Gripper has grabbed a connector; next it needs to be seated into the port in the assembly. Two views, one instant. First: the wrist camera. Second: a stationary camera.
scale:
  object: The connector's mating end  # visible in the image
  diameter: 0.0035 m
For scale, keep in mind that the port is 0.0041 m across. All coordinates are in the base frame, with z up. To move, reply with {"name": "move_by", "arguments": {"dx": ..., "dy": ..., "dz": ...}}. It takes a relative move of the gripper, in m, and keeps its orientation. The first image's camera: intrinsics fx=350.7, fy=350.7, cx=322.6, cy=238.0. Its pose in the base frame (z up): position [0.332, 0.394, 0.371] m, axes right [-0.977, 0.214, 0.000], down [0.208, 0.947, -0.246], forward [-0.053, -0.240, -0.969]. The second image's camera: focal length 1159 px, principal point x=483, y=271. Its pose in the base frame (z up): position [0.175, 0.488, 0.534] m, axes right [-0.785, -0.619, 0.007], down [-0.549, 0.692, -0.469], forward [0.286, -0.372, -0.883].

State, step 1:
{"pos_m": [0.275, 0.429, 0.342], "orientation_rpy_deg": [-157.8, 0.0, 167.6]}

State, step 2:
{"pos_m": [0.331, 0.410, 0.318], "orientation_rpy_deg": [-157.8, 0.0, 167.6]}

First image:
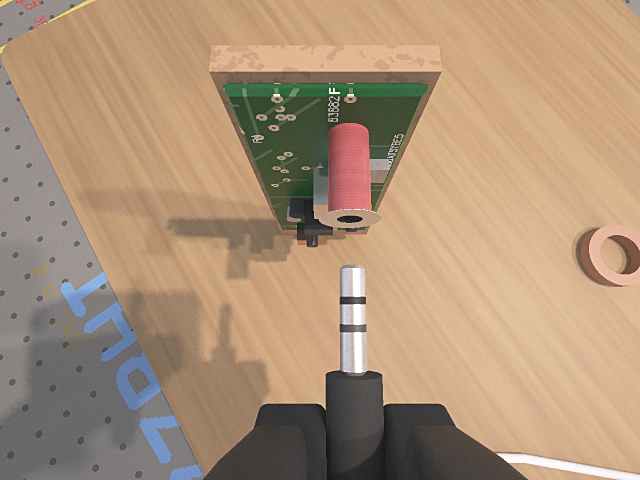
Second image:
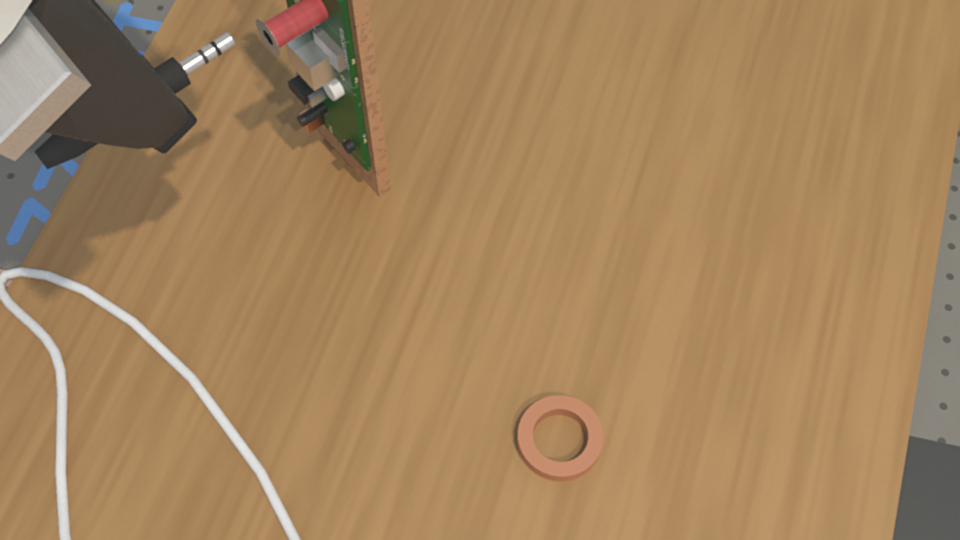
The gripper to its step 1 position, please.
{"name": "move_by", "arguments": {"dx": -0.056, "dy": 0.019, "dz": 0.024}}
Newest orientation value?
[-157.8, 0.0, 167.6]
